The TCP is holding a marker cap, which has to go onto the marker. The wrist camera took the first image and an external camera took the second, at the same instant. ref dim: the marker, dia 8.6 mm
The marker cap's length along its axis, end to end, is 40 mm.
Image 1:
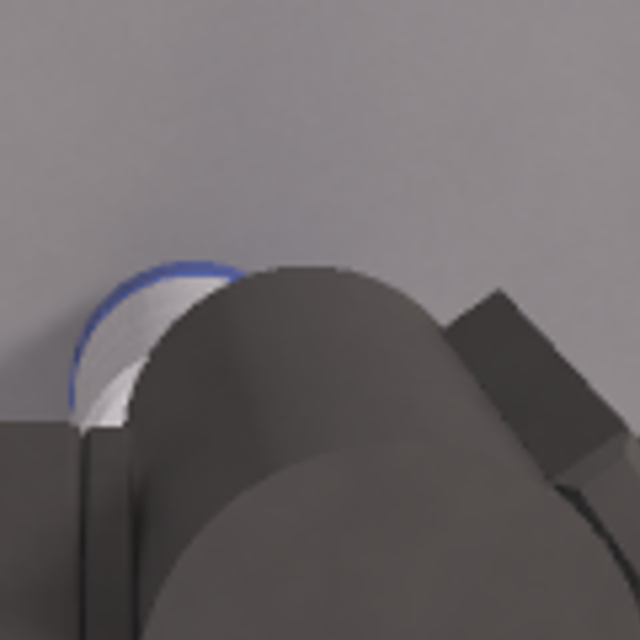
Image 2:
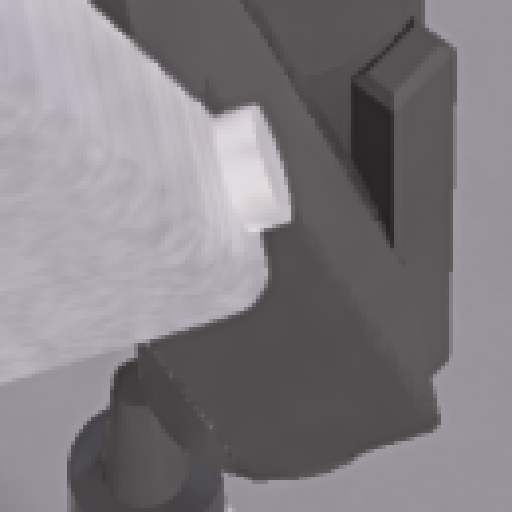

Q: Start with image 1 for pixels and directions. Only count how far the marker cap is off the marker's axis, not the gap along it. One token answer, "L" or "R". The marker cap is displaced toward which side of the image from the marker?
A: R
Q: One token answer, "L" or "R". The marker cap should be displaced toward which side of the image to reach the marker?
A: L
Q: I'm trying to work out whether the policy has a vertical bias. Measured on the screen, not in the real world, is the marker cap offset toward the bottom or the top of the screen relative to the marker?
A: Top
